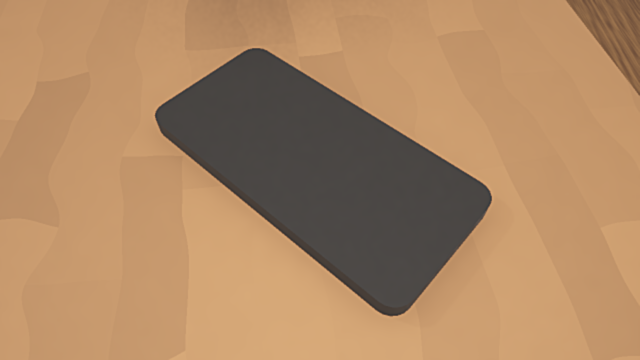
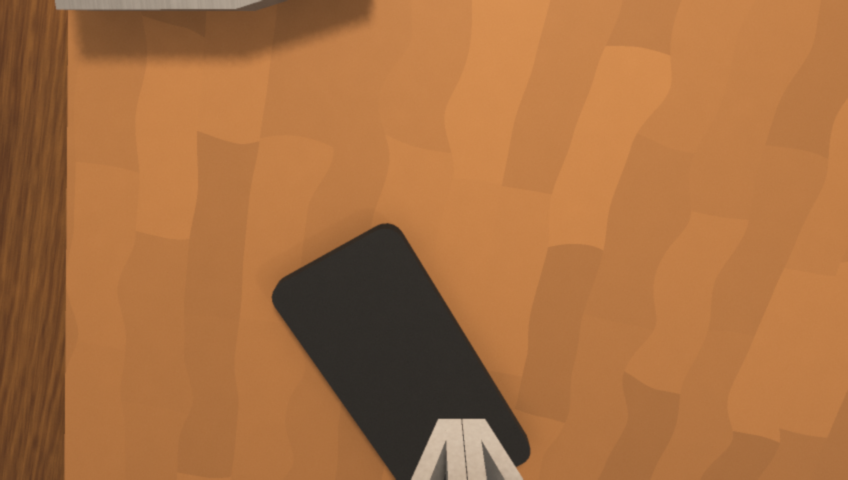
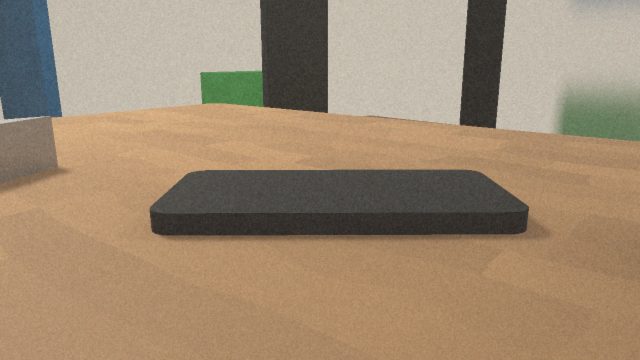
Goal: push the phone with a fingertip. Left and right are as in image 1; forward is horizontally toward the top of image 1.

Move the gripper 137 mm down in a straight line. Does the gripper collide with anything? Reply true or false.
false
